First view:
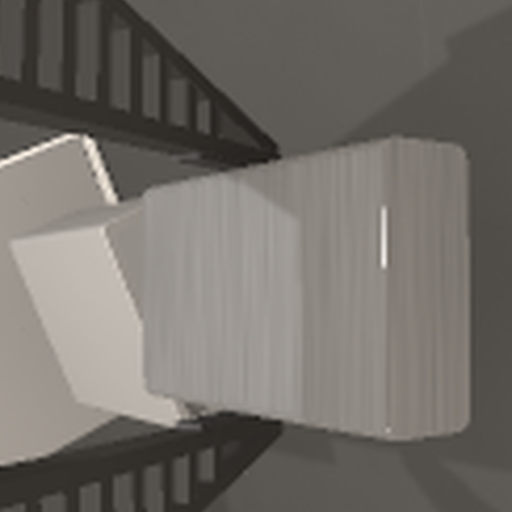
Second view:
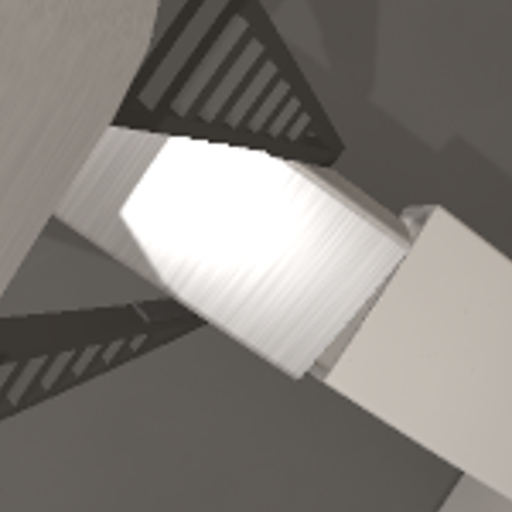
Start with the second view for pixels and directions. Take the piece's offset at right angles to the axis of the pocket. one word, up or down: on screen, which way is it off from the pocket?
down
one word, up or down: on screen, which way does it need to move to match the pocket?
up
